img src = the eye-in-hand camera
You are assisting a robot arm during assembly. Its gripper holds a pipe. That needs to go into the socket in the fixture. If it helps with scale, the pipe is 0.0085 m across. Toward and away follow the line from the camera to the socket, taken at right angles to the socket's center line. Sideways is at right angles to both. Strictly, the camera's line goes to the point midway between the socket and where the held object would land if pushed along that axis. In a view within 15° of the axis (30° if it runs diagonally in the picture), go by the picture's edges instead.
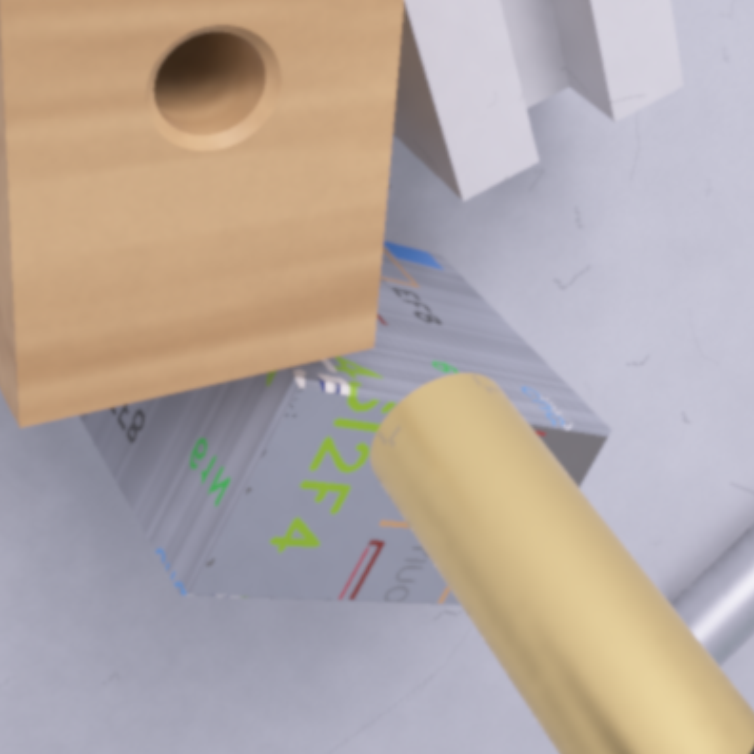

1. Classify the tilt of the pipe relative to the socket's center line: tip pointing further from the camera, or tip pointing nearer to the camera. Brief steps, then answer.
Tip at (439, 433)
20 mm back along its center line: (623, 687)
If it were straight, that would be at (634, 664)
The difference has a component of 9.8 px further from the camera
At about 10.85 px/mm, that's 9.8 / 10.85 = 0.9 mm
Its back end leans asin(0.9 / 20) = 3° that way, so its tip points nearer to the camera
So: Nearer
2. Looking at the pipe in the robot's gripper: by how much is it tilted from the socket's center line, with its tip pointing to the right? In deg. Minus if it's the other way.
3
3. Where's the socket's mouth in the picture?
(215, 88)
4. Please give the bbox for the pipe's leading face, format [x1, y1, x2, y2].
[370, 373, 506, 491]
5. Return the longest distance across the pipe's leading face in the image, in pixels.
152 px
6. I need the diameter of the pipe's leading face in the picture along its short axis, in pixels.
95 px
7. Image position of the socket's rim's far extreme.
(246, 126)
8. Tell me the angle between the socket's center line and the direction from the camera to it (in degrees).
32 deg
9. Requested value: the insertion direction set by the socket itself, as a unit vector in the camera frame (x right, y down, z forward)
[-0.59, -0.47, 0.65]
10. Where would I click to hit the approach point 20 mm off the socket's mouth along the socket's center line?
(324, 208)
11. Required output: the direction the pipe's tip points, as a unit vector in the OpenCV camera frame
[-0.57, -0.53, 0.63]
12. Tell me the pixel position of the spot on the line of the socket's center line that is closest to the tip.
(494, 396)
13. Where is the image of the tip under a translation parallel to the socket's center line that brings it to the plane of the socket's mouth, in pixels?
(171, 112)
